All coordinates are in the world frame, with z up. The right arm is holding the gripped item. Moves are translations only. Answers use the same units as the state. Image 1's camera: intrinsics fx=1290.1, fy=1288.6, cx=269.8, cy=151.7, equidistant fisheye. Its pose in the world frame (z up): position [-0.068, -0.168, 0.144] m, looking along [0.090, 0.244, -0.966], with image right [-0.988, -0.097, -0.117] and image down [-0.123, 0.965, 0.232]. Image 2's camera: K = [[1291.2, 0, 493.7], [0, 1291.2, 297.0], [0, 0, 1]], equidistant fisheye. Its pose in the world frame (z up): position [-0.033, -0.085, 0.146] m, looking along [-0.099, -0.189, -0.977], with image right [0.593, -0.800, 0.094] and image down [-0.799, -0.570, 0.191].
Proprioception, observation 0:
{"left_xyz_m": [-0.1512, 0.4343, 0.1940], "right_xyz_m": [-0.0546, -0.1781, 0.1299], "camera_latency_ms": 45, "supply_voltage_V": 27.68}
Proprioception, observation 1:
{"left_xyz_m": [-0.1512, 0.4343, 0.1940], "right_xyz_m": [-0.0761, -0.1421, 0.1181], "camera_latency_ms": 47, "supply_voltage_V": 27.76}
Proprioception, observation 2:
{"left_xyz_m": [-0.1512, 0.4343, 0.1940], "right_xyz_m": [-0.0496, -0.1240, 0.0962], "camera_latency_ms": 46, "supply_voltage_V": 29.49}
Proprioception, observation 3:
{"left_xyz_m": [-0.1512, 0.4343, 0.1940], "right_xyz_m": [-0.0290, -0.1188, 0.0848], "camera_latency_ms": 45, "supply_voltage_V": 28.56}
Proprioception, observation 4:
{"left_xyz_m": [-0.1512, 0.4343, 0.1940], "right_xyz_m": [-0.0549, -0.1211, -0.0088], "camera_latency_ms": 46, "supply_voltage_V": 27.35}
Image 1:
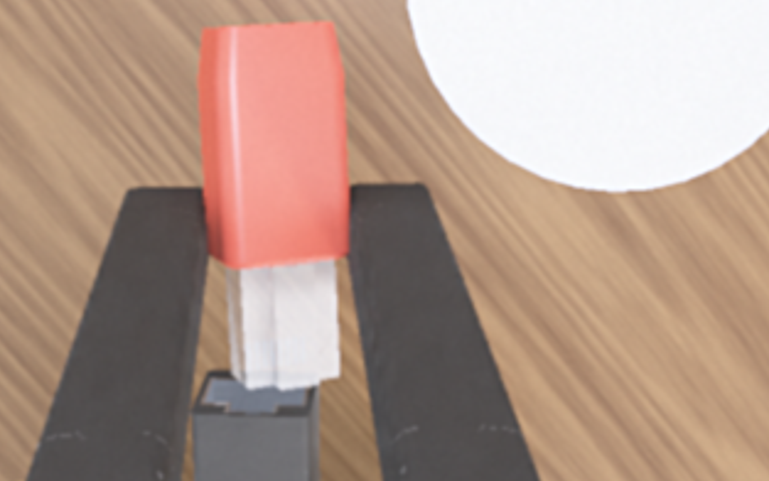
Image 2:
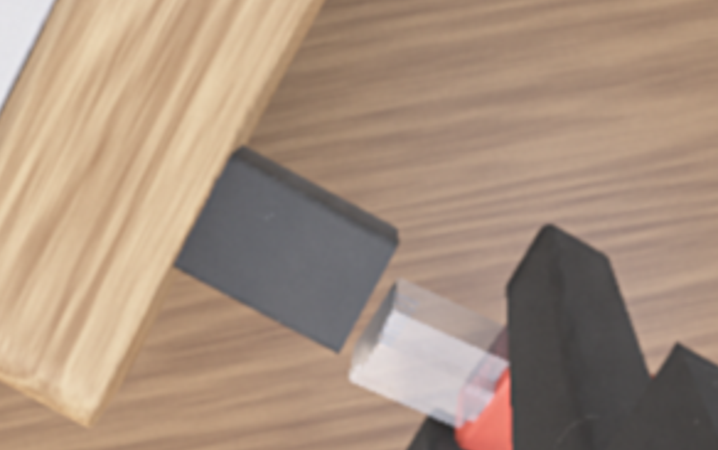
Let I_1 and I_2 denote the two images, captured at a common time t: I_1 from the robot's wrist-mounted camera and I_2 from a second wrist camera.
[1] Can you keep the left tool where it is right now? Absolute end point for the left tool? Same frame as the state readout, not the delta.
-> [-0.1512, 0.4343, 0.1940]
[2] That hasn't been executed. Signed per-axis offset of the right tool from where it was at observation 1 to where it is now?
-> [0.0212, 0.0210, -0.1269]
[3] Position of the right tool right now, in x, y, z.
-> [-0.0549, -0.1211, -0.0088]
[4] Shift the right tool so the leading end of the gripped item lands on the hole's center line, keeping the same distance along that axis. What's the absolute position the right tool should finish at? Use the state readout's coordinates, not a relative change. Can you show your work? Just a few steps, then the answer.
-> Now at [-0.0549, -0.1211, -0.0088]
Move by [0.0037, 0.0005, -0.0008]
x: -0.0549 + 0.0037 = -0.0512
y: -0.1211 + 0.0005 = -0.1206
z: -0.0088 - 0.0008 = -0.0096
Answer: [-0.0512, -0.1206, -0.0096]
